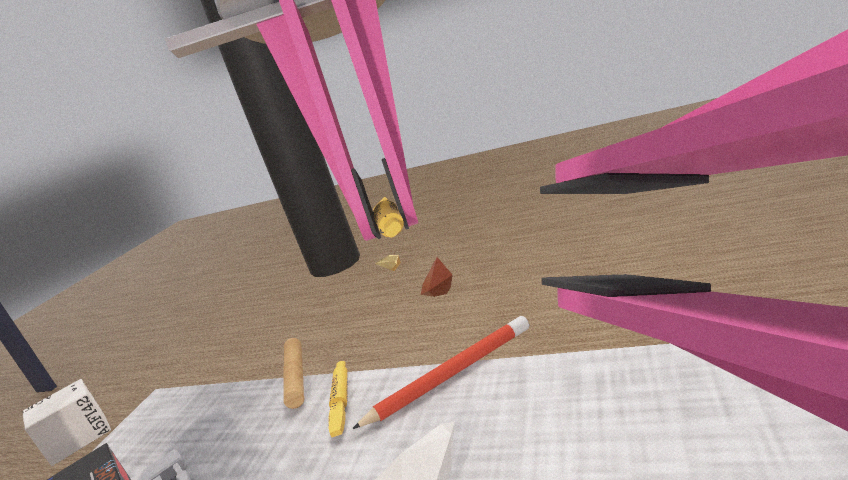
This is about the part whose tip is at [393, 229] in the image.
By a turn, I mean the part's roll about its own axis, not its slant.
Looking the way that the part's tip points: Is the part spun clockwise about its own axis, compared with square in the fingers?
Yes
